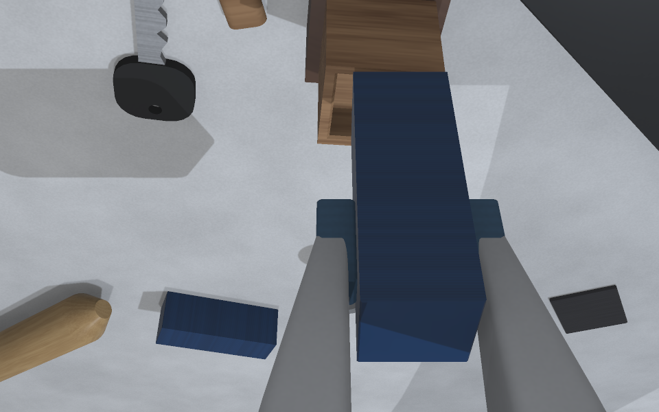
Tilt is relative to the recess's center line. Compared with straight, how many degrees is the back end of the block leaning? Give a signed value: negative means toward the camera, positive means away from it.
-6°
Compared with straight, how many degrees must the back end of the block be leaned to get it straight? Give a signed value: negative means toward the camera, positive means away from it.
+6°
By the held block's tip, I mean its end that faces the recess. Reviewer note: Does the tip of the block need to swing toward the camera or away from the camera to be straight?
The tip needs to swing 6° toward the camera.
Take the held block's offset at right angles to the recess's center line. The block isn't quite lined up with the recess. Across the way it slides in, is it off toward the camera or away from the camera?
toward
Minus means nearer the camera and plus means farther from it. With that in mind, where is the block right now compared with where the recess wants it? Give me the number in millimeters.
-8.4 mm
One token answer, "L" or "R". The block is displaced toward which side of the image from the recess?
R
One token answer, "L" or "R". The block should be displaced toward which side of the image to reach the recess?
L
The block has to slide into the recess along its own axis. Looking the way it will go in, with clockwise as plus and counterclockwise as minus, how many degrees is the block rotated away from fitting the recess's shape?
-5°
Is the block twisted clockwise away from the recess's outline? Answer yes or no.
No
